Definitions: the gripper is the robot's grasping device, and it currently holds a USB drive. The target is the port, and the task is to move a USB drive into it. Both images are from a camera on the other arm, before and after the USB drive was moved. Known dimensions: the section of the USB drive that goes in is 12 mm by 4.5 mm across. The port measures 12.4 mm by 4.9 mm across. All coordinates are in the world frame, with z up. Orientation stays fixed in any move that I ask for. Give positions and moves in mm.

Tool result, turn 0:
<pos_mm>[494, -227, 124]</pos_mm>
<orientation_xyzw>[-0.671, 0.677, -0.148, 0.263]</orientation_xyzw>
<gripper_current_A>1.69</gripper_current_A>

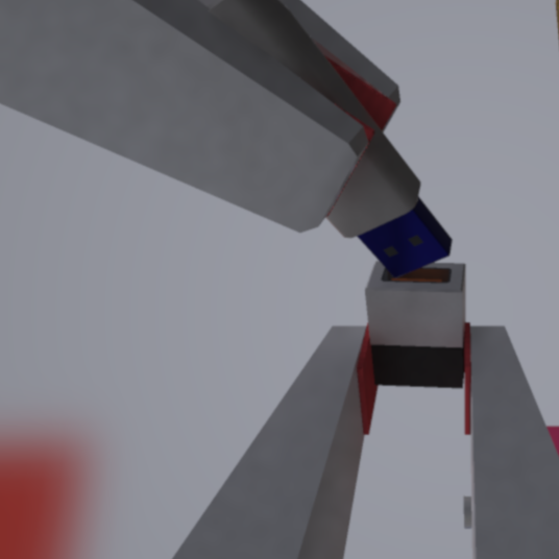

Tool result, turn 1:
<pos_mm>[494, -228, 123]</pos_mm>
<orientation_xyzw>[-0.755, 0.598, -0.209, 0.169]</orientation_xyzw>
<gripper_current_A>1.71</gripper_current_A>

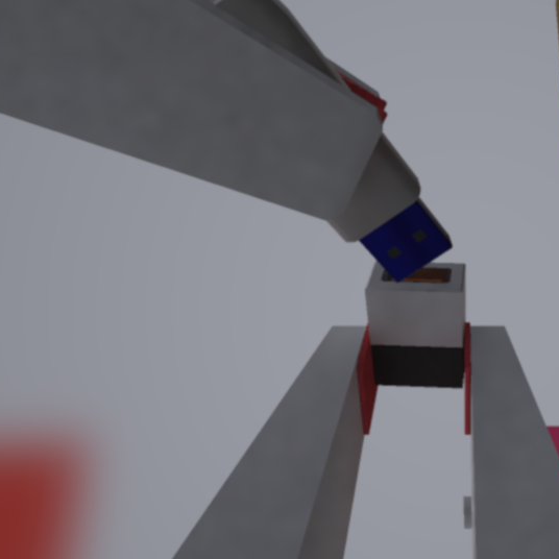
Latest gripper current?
1.71 A
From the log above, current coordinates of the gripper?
[494, -228, 123]
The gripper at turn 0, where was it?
[494, -227, 124]
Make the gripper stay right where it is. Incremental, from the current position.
[0, 0, 0]
